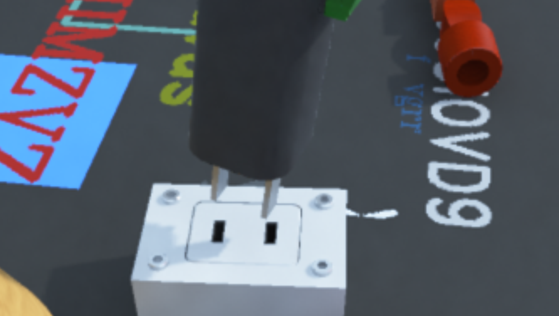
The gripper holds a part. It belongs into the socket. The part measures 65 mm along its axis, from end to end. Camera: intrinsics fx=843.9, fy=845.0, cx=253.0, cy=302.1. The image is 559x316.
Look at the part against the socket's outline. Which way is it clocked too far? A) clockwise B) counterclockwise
A
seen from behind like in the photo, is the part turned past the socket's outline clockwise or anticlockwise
clockwise
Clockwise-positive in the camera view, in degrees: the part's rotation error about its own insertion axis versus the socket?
19°
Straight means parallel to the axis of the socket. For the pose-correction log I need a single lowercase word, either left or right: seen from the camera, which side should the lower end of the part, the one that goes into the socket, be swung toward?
right
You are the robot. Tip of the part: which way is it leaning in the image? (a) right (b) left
b
